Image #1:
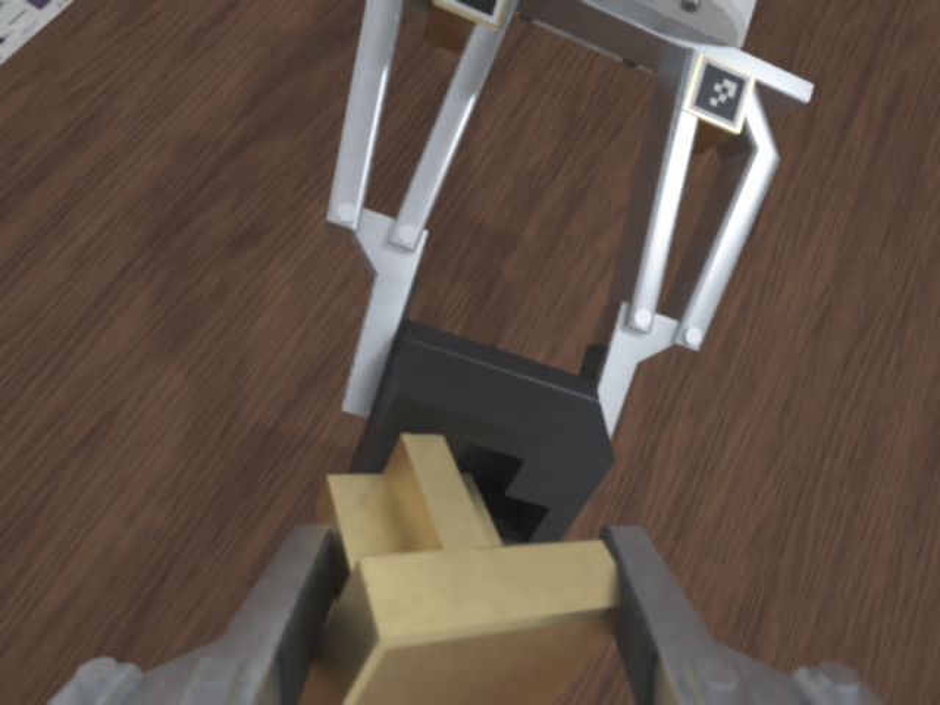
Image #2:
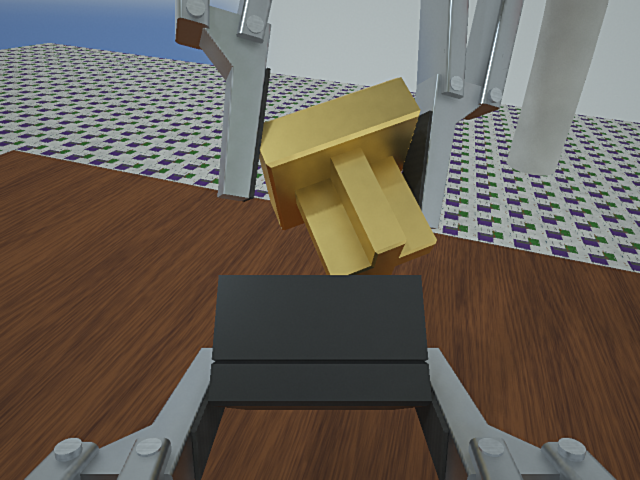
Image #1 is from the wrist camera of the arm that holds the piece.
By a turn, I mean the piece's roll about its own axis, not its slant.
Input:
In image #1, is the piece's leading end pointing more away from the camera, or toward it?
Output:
Away
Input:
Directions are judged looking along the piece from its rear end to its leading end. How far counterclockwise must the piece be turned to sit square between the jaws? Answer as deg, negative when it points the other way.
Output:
23
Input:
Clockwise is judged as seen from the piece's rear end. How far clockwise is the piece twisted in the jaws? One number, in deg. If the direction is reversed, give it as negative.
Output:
23
